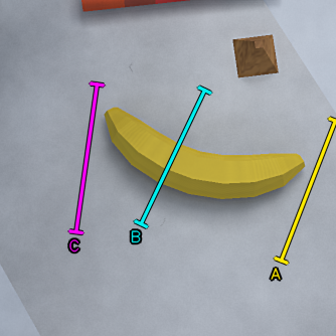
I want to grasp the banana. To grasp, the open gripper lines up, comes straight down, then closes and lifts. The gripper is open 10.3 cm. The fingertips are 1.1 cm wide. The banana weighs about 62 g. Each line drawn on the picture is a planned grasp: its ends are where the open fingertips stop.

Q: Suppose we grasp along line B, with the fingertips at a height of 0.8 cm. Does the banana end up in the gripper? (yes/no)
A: yes
